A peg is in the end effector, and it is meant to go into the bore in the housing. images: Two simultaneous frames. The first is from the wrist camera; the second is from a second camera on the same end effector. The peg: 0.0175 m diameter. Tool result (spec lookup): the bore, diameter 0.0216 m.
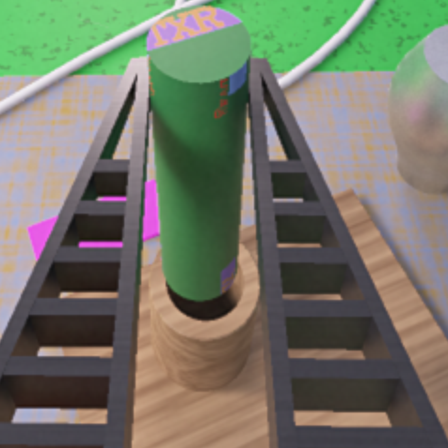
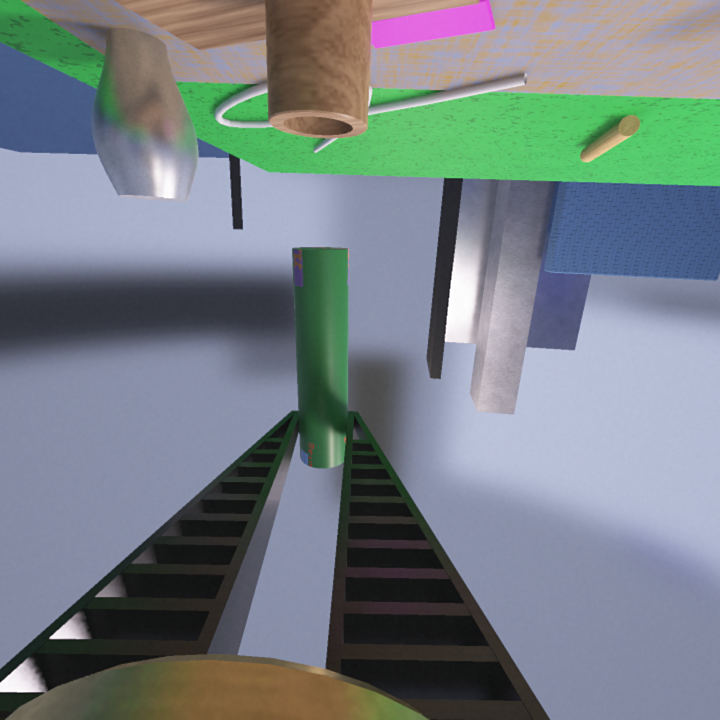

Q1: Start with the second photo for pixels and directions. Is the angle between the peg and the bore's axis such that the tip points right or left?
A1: Left

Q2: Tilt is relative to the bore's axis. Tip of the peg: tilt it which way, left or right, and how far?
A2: 2° to the right

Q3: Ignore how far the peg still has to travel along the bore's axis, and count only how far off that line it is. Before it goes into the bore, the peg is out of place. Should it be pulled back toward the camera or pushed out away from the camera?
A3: Pushed out

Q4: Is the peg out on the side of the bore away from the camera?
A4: No
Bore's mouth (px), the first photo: (204, 280)
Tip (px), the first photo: (199, 262)
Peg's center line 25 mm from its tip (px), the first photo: (199, 202)
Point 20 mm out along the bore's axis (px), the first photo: (207, 244)
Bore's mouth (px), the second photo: (318, 126)
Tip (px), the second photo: (320, 248)
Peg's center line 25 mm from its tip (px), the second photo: (321, 327)
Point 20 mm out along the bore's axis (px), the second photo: (317, 196)
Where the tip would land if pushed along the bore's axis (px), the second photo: (322, 115)
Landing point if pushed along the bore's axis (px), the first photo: (196, 327)

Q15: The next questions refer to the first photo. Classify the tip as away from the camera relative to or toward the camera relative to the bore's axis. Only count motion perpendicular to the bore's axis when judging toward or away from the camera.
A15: Toward
